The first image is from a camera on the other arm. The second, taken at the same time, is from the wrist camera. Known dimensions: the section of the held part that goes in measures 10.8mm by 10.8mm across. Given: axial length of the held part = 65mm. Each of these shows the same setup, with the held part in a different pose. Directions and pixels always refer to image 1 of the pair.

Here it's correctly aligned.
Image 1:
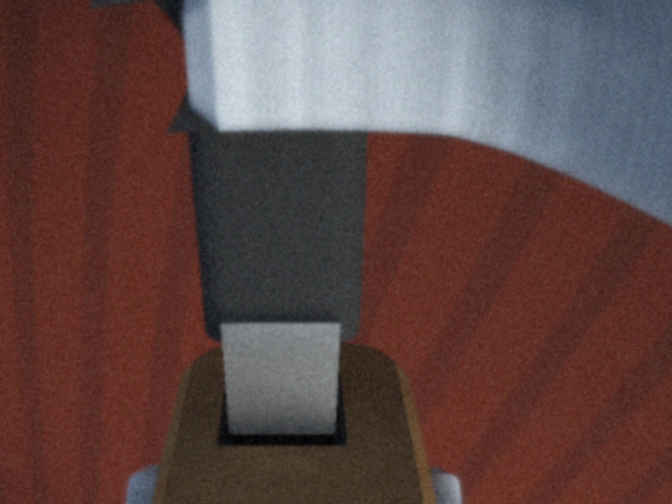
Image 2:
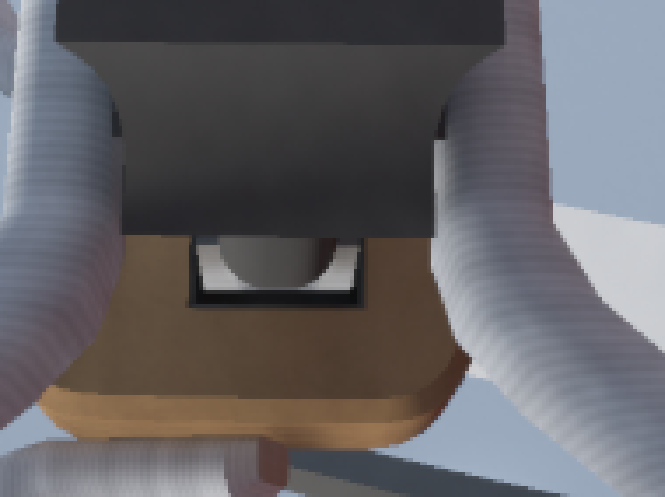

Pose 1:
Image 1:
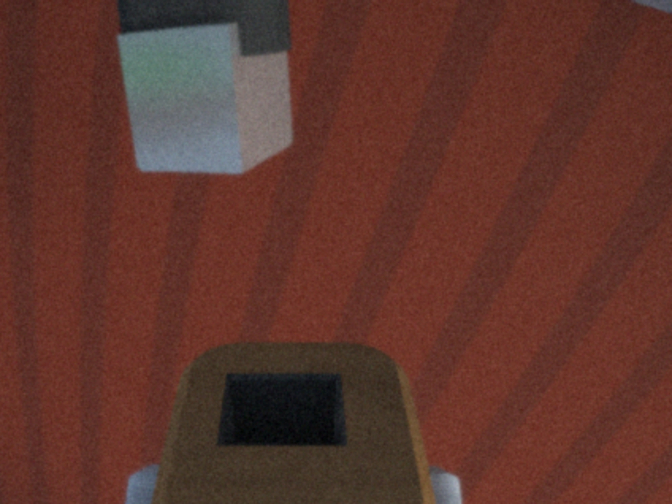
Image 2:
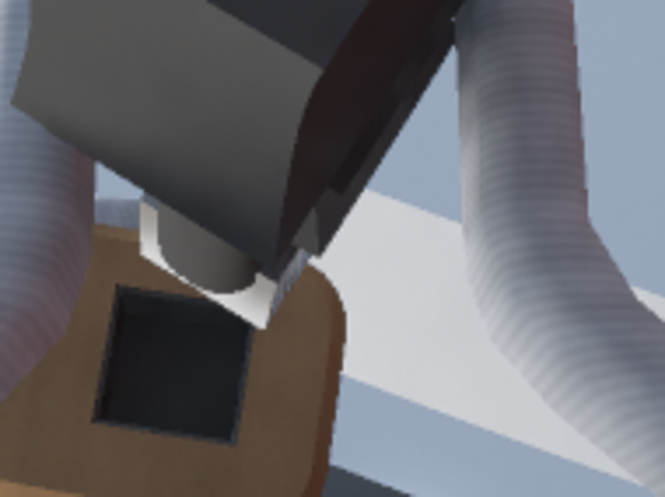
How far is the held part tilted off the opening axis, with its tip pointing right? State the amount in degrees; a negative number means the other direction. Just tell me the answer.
2
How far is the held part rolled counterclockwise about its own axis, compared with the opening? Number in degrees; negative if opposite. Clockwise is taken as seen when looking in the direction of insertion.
-23
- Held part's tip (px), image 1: [217, 156]
